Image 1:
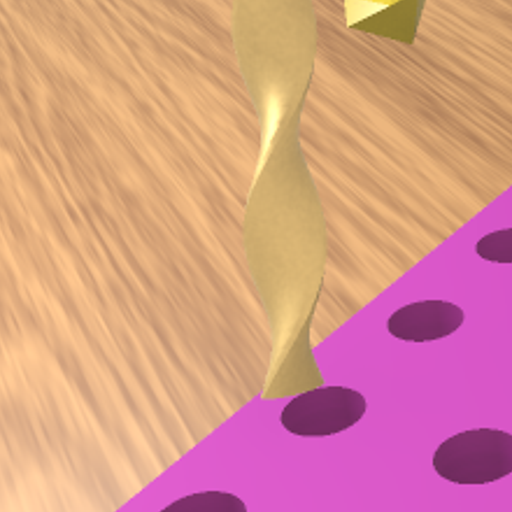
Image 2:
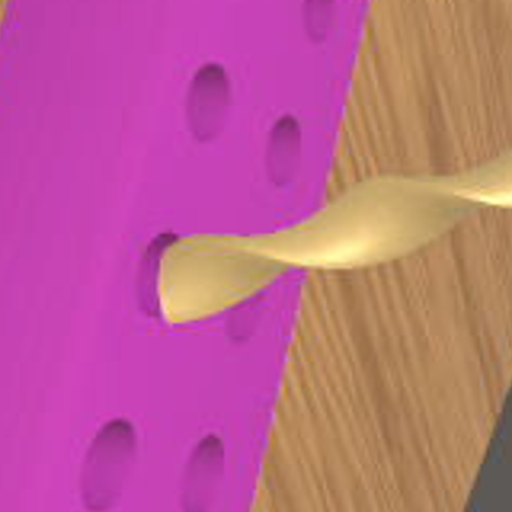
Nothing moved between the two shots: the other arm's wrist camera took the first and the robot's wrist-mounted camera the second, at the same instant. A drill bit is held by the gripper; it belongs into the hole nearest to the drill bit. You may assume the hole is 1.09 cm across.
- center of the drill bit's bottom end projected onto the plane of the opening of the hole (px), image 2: (145, 282)
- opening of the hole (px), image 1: (323, 410)
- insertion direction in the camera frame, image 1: [0.06, 0.89, 0.45]
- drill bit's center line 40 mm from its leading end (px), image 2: (456, 195)
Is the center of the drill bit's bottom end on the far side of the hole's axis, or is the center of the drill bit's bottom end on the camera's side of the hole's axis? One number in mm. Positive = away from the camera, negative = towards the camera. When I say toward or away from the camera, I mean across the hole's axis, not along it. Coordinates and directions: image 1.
1
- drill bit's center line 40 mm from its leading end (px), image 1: (276, 72)
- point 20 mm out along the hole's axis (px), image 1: (298, 275)
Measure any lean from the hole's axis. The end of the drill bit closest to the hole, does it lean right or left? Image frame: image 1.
It leans left.
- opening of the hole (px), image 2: (161, 274)
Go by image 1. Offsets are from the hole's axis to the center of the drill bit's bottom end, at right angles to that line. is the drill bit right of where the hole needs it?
no
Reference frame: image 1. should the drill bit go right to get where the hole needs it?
yes
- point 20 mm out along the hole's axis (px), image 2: (304, 288)
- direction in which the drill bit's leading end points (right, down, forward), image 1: [0.03, 0.99, 0.11]
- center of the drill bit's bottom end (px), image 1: (293, 389)
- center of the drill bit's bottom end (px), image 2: (170, 284)
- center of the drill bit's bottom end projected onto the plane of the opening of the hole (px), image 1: (297, 412)
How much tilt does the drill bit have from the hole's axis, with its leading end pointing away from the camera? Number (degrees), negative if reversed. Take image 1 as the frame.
-19
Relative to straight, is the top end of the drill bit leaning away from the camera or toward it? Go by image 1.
It leans 19 degrees away from the camera.
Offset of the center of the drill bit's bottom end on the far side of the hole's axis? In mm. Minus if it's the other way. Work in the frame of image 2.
-3
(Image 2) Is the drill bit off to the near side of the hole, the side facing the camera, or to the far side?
near
